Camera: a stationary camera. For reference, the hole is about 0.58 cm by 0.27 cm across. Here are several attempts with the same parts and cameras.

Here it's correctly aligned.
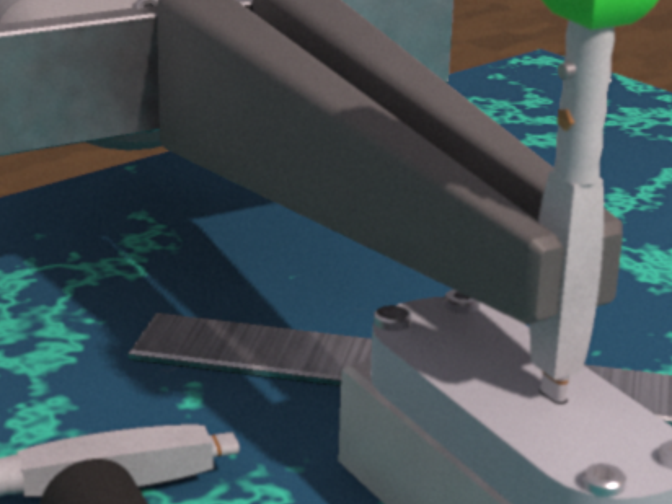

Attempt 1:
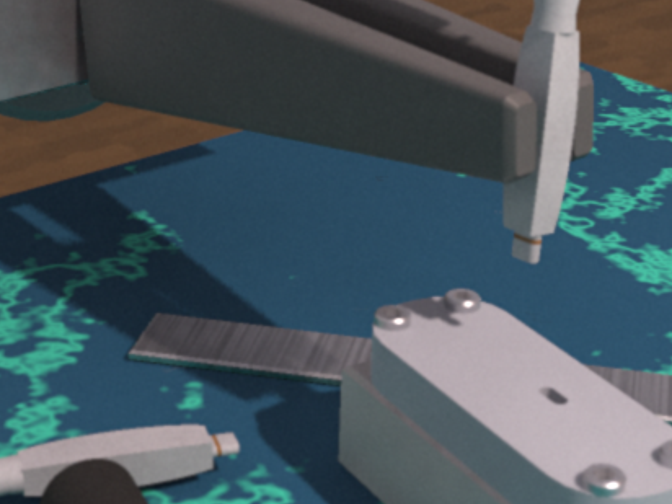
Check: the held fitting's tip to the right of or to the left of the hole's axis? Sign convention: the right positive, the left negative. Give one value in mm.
-6.5
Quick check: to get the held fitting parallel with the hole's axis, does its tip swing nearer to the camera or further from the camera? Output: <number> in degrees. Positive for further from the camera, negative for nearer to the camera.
7.6
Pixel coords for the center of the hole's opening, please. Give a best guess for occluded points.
(553, 395)
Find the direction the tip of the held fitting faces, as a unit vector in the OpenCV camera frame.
[-0.09, 0.94, 0.34]

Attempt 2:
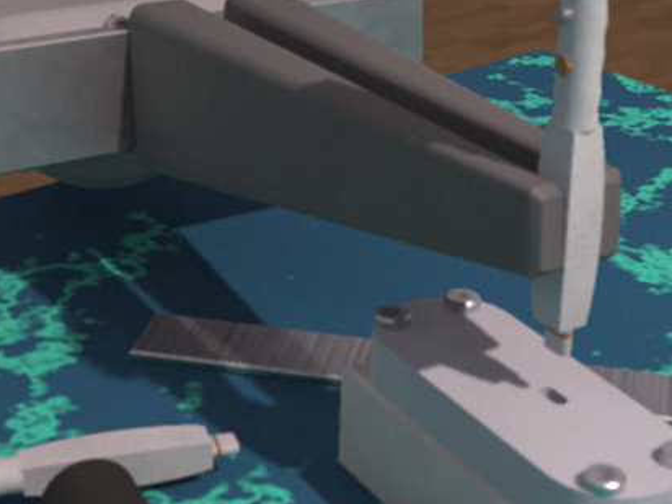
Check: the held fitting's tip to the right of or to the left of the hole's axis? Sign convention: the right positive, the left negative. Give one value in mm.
-0.1
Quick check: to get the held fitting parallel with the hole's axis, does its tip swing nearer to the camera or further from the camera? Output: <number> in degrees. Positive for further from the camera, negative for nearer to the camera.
0.1
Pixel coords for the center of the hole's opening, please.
(553, 395)
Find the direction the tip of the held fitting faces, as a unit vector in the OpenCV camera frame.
[-0.02, 0.89, 0.45]

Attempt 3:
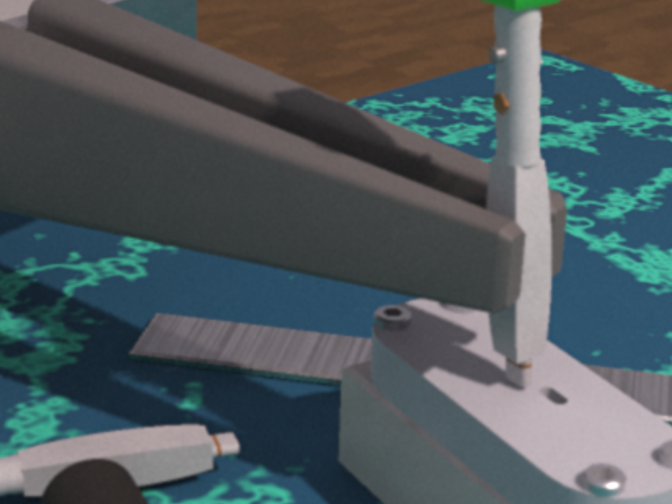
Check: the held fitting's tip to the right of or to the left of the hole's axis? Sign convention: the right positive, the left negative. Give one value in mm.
-5.6
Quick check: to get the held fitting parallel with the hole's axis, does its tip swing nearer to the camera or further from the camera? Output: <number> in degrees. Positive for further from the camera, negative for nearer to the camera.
1.5
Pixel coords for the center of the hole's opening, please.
(553, 395)
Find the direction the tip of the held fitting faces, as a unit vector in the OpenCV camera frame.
[0.04, 0.91, 0.42]

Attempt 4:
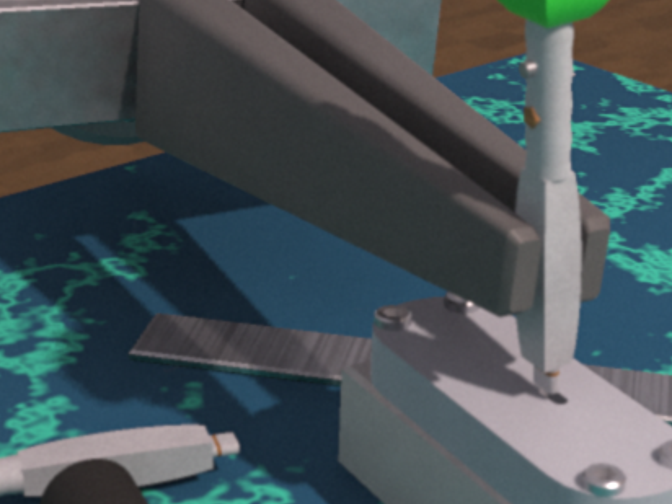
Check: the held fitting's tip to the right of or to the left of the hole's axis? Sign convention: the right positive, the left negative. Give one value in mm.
-1.3
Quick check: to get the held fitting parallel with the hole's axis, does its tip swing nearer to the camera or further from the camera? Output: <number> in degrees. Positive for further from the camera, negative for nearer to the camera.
-3.6
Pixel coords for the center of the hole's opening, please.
(553, 395)
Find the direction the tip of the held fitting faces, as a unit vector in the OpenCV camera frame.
[0.04, 0.87, 0.50]

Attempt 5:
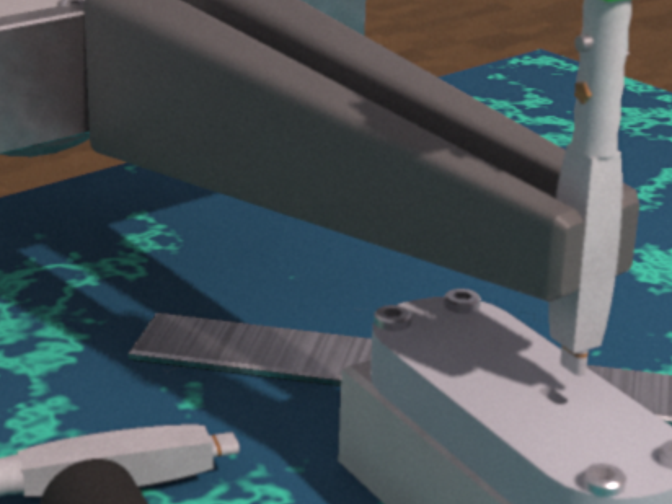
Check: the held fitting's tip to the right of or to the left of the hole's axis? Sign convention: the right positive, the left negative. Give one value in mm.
2.5
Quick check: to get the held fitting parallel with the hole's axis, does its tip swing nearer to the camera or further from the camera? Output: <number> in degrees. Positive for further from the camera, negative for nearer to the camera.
-1.0
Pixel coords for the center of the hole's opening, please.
(553, 395)
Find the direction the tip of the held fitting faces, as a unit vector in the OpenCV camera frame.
[-0.03, 0.88, 0.47]

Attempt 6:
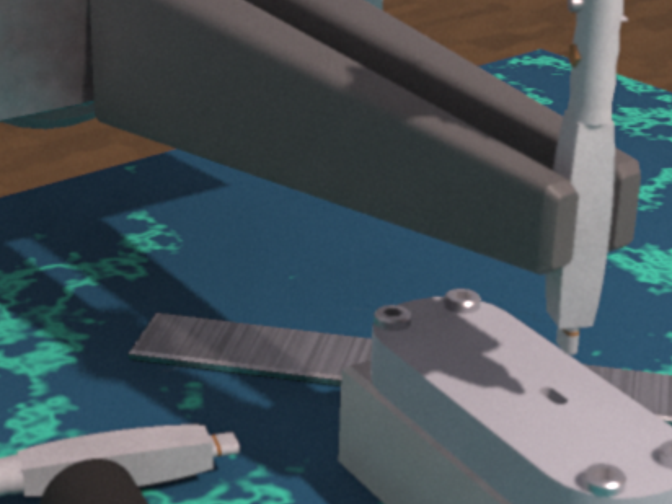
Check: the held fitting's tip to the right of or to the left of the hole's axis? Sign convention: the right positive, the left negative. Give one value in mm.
1.2
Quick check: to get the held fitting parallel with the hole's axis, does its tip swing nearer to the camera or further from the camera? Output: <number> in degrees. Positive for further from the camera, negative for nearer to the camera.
0.6
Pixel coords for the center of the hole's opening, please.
(553, 395)
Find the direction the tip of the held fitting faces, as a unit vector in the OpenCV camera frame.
[-0.04, 0.89, 0.44]
